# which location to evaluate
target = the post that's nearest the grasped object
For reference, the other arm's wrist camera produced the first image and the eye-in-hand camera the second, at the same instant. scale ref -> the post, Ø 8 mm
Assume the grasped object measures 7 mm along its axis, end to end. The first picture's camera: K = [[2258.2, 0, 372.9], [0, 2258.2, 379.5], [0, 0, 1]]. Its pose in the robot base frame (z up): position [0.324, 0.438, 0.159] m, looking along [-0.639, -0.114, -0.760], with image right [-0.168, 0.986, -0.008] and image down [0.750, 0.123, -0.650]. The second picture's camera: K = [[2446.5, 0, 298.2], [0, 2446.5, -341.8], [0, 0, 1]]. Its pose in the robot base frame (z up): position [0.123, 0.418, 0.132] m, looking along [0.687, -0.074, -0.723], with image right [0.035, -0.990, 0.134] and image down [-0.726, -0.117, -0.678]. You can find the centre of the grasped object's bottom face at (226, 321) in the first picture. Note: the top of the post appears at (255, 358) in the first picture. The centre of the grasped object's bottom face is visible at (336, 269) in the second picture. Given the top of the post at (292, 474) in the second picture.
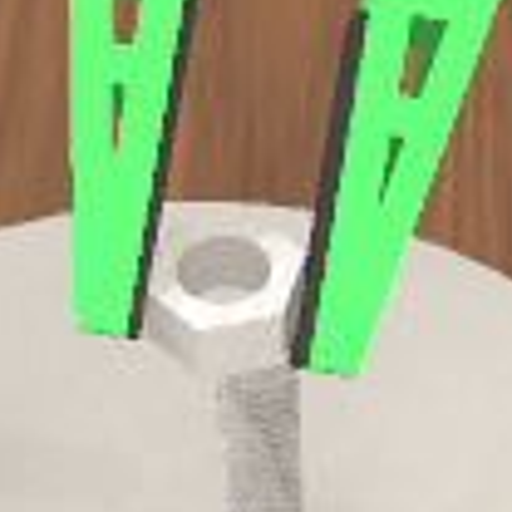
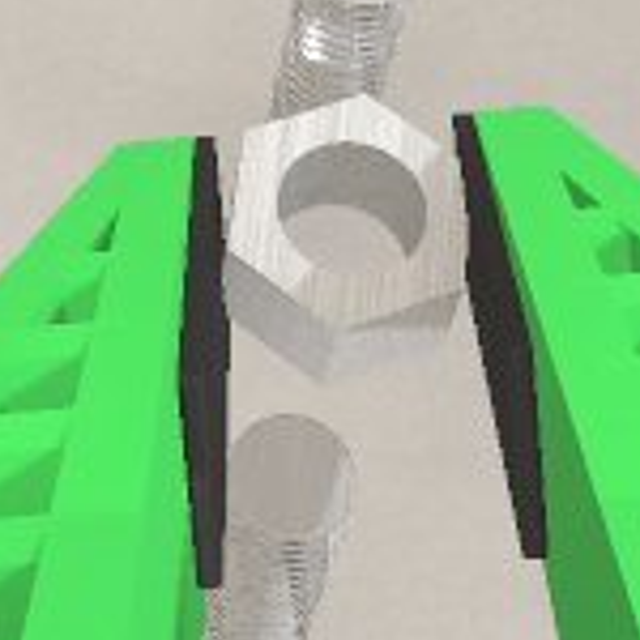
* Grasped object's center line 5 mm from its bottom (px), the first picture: (224, 283)
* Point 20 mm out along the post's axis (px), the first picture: (244, 209)
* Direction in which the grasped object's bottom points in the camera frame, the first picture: [-0.01, 0.65, 0.76]
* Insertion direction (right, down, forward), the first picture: [0.01, 0.65, 0.76]
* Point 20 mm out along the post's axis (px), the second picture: (342, 307)
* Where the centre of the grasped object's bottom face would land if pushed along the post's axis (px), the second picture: (306, 371)
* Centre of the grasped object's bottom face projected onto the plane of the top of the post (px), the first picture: (234, 409)
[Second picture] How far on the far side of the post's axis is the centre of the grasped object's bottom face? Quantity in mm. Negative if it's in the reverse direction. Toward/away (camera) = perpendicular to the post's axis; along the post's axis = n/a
6.5
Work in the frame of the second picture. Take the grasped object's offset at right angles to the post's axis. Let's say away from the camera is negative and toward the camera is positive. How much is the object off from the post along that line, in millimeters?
-6.5 mm
